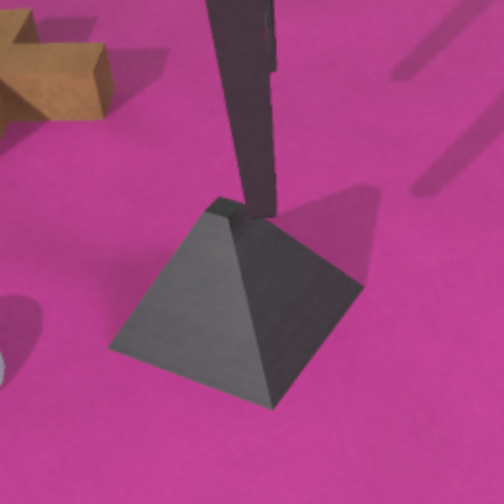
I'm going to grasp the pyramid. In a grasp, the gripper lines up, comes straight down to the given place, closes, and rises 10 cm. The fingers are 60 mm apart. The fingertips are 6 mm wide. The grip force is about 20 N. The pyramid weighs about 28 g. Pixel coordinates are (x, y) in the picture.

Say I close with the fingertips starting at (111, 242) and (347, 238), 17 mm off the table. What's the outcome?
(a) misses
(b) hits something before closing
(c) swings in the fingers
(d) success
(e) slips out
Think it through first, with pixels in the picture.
Way in: clear.
The fingers overlap it by 15 mm from their tips.
They meet a corner or a slope.
That's too steep for friction to hold.
Answer: e
